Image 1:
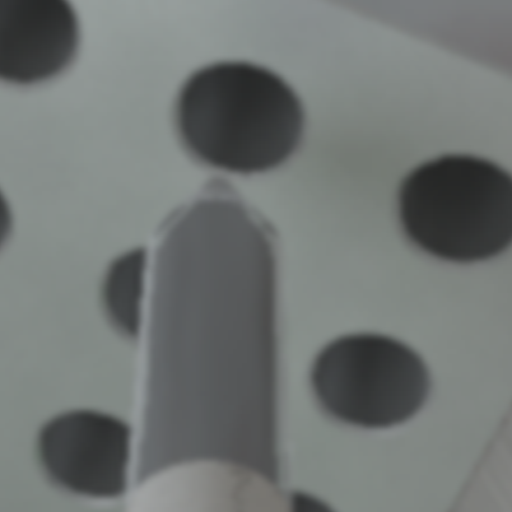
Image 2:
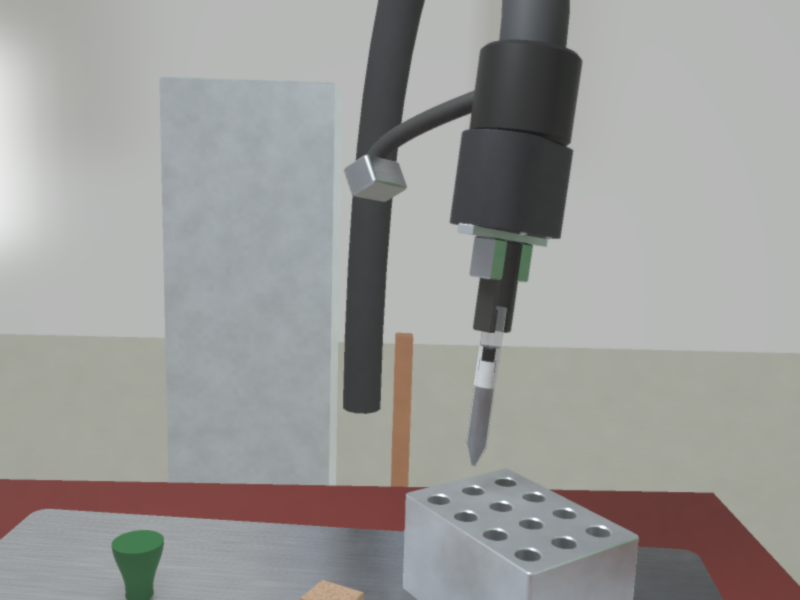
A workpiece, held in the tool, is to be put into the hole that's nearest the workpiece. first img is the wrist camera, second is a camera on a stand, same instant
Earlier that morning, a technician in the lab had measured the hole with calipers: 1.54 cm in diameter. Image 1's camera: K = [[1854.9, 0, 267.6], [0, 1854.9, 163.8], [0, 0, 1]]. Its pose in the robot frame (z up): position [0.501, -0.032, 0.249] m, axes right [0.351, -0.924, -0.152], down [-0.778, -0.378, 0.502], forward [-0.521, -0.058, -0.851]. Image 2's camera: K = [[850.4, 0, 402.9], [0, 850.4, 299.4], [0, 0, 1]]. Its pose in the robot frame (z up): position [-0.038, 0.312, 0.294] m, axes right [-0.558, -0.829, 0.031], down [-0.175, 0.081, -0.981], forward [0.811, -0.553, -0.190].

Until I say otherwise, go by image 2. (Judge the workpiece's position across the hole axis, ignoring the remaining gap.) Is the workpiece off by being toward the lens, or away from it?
Away from the lens, 1.1 mm.

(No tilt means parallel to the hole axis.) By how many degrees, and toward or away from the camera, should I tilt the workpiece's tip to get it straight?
8 degrees, away from the camera.
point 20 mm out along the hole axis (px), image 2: (474, 462)
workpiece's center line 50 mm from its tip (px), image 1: (209, 488)
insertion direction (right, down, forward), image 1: [0.15, -0.50, 0.85]
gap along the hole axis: 18.0 mm
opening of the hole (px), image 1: (239, 122)
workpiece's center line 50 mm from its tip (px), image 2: (483, 393)
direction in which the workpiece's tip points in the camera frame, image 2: [-0.13, 0.99, 0.07]
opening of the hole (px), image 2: (473, 490)
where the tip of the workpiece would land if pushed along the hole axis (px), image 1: (243, 114)
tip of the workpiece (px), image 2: (473, 465)
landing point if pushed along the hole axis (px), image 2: (472, 489)
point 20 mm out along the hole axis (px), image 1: (209, 208)

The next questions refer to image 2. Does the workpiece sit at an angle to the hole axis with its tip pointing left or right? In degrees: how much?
left, 5°

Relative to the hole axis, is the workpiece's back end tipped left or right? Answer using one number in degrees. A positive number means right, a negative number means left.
+5
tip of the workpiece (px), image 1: (217, 191)

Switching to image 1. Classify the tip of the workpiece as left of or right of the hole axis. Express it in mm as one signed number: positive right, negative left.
+0.2
